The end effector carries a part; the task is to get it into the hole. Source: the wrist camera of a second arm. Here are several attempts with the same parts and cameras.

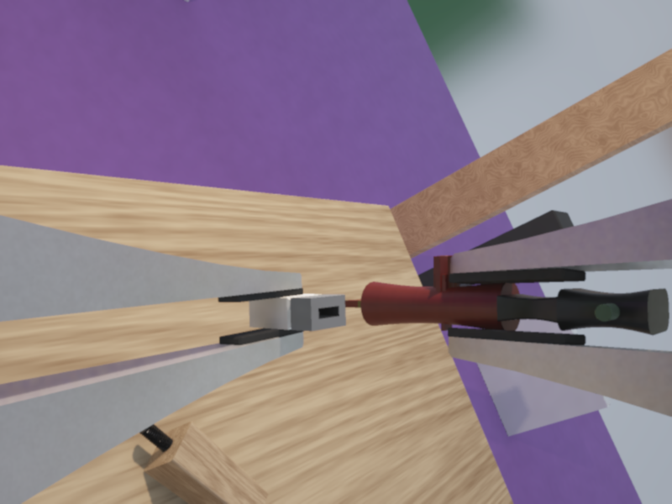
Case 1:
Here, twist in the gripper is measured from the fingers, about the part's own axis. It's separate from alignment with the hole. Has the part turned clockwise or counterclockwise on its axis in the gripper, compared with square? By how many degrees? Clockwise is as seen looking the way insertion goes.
counterclockwise, 5 deg
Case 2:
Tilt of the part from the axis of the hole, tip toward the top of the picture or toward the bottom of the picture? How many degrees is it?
0 deg
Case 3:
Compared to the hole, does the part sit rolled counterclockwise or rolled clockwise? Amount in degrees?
clockwise, 2 deg
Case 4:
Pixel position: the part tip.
[353, 303]

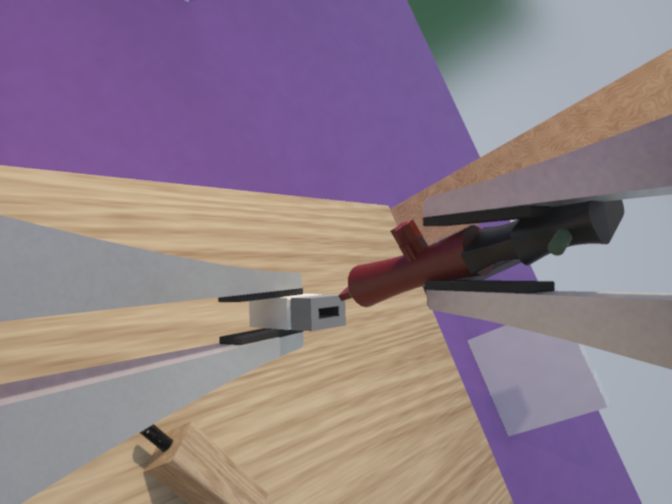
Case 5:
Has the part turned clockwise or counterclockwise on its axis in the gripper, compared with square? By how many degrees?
counterclockwise, 28 deg
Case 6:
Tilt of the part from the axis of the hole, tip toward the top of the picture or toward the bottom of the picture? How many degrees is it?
down, 12 deg
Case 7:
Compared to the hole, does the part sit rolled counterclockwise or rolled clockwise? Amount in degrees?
counterclockwise, 28 deg
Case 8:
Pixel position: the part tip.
[346, 291]

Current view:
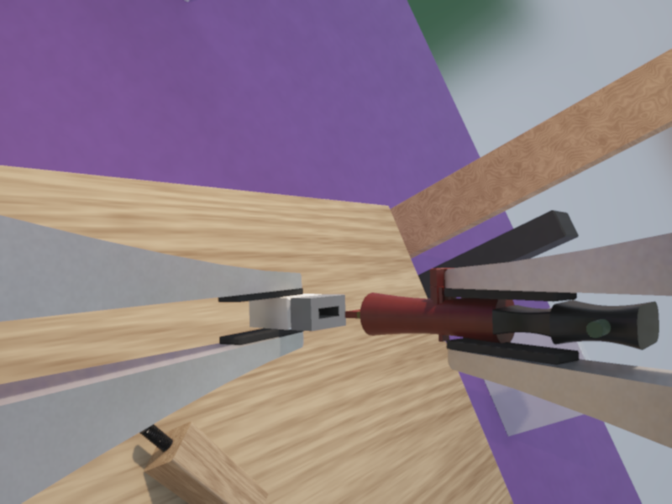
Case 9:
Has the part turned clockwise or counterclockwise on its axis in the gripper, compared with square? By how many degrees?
0 deg
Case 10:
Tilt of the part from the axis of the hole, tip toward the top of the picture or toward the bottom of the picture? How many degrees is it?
0 deg
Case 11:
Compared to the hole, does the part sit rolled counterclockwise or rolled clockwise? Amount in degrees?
0 deg
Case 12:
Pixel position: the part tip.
[353, 313]

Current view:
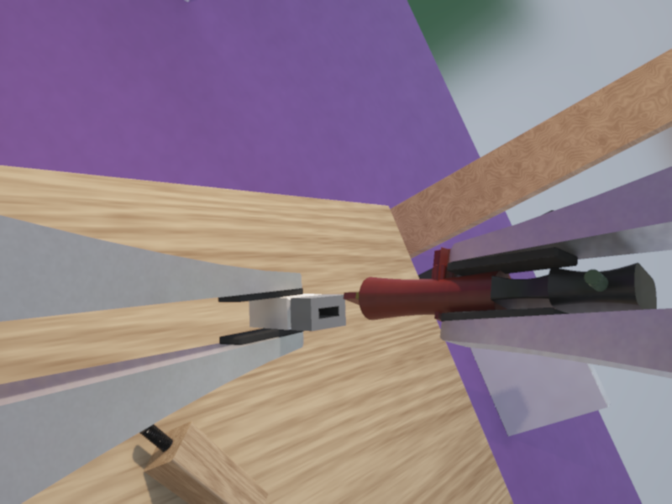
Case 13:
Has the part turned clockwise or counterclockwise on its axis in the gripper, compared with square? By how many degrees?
0 deg
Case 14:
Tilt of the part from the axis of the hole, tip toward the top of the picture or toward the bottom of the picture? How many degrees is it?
down, 2 deg
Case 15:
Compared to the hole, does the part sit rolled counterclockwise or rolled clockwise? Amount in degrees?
clockwise, 18 deg
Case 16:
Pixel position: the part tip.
[351, 299]
